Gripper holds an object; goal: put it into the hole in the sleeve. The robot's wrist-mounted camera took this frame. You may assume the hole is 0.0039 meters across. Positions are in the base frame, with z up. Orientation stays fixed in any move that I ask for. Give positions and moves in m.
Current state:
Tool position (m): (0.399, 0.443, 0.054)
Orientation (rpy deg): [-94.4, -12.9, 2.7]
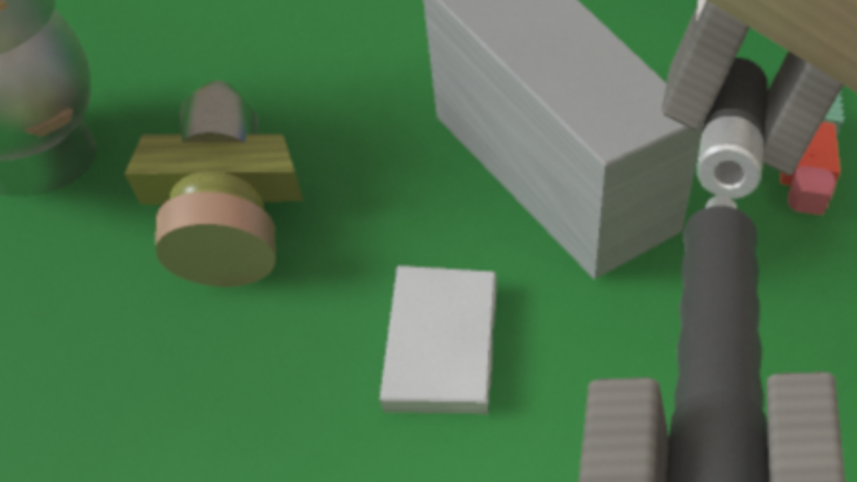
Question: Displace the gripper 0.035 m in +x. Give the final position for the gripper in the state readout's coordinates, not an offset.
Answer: (0.434, 0.443, 0.054)
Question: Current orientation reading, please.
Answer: [-94.4, -12.9, 2.7]
